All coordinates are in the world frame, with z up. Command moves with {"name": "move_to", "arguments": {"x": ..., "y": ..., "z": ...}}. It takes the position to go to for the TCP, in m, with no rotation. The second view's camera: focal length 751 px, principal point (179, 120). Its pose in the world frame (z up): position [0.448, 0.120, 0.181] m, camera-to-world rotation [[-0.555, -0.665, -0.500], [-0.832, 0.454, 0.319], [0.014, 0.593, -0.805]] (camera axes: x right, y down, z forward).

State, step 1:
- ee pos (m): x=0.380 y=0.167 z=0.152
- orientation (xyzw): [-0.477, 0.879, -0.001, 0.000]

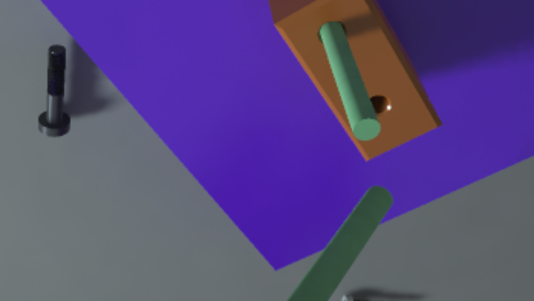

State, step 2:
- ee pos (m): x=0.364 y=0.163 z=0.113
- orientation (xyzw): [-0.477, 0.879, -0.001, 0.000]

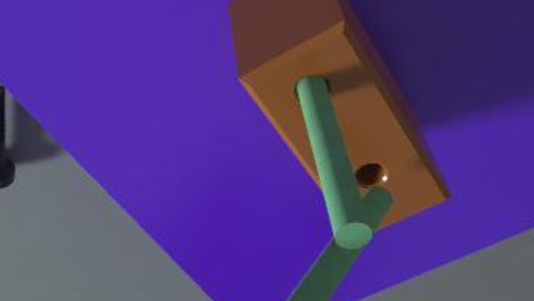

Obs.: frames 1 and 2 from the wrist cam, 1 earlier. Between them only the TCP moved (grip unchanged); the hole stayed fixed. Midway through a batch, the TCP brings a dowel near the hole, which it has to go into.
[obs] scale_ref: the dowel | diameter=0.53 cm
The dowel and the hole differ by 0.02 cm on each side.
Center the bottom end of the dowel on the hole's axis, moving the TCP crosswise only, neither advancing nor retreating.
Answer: {"name": "move_to", "arguments": {"x": 0.364, "y": 0.163, "z": 0.113}}

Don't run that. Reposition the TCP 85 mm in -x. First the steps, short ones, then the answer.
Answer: Now at x=0.364 y=0.163 z=0.113
Move by x=-0.085 y=0.000 z=0.000
x: 0.364 - 0.085 = 0.279
y: 0.163 + 0.000 = 0.163
z: 0.113 + 0.000 = 0.113
=> {"name": "move_to", "arguments": {"x": 0.279, "y": 0.163, "z": 0.113}}

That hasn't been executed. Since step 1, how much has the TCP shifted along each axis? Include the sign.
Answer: x=-0.016 y=-0.004 z=-0.039

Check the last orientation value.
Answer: [-0.477, 0.879, -0.001, 0.000]
